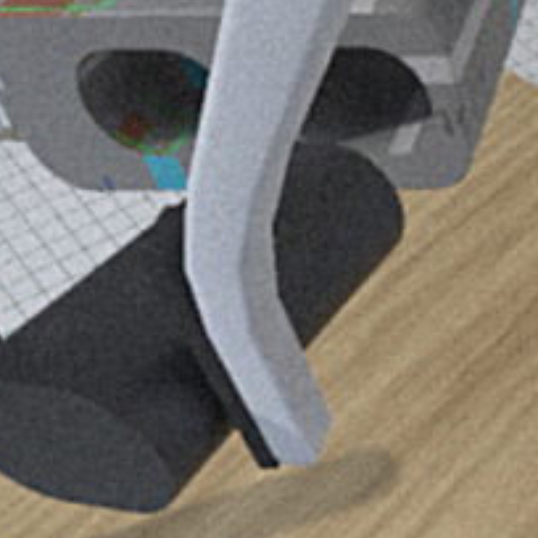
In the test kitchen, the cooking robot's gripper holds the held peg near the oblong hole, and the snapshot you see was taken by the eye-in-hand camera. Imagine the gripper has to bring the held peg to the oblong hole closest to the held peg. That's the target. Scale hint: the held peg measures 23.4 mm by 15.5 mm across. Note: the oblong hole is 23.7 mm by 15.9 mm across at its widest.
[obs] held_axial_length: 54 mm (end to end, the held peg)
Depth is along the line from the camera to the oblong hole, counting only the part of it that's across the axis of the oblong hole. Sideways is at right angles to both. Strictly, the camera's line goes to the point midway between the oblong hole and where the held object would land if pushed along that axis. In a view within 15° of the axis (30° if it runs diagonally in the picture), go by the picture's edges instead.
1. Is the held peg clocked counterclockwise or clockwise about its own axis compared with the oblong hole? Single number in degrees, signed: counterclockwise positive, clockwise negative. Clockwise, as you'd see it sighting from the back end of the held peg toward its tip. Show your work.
Across its tip, its midline runs from [305, 140] to [341, 253]
Matched to the oblong hole, that would run from [305, 140] to [341, 253]
So it's rolled about 0°
So: 0
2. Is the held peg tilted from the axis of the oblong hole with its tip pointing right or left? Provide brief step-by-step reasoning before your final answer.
Tip at [324, 199]
50 mm back along its center line: [84, 425]
If it were straight, that would be at [191, 460]
The difference has a component of 112.3 px left
At about 11.66 px/mm, that's 112.3 / 11.66 = 9.6 mm
Its back end leans asin(9.6 / 50) = 11° that way, so its tip points right
So: right
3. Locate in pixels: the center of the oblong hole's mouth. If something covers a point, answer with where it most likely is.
[354, 103]
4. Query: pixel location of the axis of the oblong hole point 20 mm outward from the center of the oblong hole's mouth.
[318, 170]
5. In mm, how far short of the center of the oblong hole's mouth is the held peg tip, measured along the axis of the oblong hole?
25.2 mm
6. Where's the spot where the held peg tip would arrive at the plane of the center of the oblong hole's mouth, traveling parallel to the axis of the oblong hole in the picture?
[368, 112]
